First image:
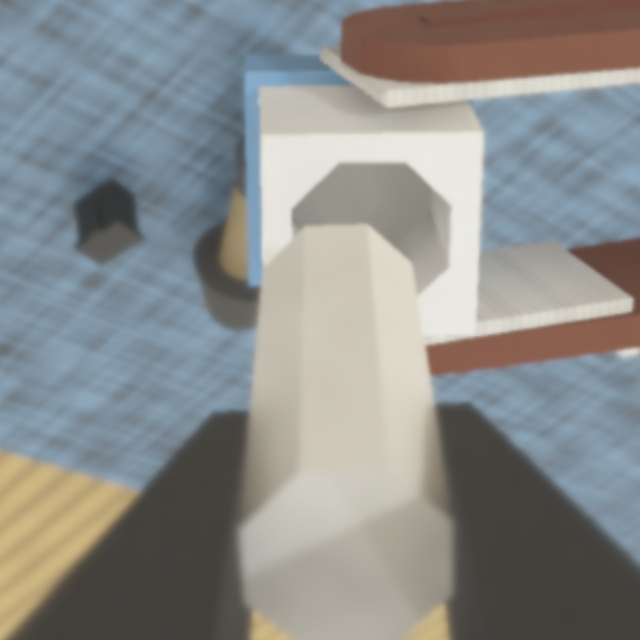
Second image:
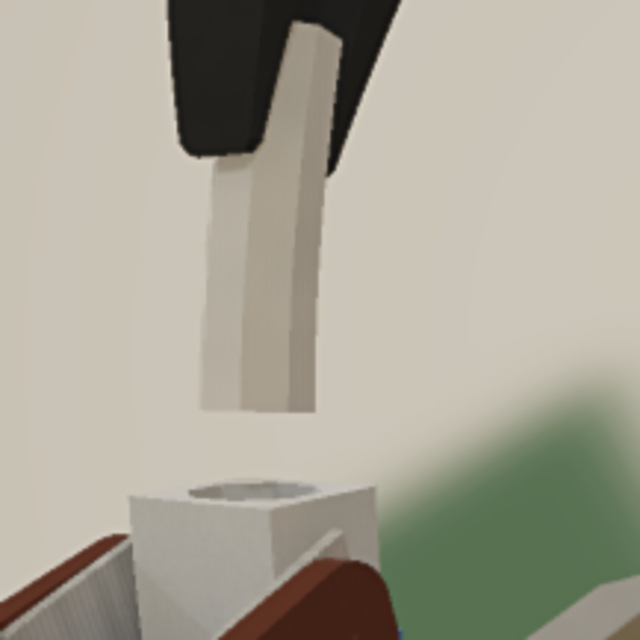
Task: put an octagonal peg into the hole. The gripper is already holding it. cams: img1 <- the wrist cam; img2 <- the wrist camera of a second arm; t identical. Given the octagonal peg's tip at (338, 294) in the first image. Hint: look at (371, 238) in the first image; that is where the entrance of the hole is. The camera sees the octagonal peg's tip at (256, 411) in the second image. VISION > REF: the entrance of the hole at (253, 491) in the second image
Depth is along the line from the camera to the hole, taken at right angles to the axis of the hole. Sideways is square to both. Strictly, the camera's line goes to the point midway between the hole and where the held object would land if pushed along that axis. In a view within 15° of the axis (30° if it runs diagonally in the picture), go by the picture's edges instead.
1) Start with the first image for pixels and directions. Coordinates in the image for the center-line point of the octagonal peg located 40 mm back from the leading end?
(346, 538)
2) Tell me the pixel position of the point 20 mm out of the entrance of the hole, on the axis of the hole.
(390, 325)
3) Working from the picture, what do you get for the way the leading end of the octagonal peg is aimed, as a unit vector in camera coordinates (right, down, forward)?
[-0.03, -0.39, 0.92]
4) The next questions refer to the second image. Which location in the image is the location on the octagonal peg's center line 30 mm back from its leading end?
(271, 145)
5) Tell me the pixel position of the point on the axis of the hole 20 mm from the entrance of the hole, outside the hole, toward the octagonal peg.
(250, 304)
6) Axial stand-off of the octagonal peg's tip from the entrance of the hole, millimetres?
8.4 mm
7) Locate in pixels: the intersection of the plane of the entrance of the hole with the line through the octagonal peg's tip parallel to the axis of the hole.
(258, 486)
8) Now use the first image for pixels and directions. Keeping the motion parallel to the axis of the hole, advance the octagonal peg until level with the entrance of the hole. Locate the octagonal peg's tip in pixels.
(333, 259)
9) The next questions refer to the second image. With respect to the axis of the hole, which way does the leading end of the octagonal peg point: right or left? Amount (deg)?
Left, 1°
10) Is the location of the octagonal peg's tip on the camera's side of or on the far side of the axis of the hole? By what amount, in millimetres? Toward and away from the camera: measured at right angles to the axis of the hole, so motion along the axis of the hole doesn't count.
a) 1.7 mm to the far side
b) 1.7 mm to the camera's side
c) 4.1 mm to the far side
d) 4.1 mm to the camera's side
c
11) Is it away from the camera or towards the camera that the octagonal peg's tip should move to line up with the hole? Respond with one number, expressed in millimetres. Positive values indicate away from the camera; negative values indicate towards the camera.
-4.1
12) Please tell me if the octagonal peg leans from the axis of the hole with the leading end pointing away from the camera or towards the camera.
Towards
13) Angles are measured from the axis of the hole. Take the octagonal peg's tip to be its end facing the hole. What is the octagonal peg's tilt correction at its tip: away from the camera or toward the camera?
The tip needs 2° away from the camera.
